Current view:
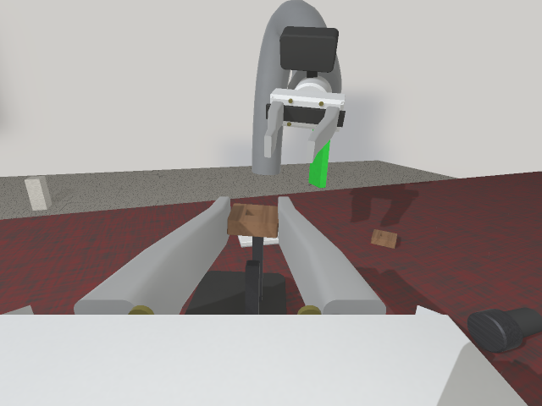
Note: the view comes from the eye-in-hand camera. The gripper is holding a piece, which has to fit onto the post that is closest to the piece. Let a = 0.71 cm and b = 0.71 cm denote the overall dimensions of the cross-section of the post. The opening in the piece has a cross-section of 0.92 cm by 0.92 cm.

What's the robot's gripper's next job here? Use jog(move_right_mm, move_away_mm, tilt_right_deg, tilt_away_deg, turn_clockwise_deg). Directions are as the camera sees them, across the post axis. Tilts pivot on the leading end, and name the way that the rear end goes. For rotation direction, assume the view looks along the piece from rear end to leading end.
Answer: jog(-0.3, -13.0, -3, 0, 1)
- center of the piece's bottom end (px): (253, 226)
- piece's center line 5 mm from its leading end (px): (254, 217)
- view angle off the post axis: 58°
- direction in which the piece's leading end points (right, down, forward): [-0.08, 0.94, 0.32]
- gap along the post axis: 0.015 m
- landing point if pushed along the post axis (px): (253, 250)
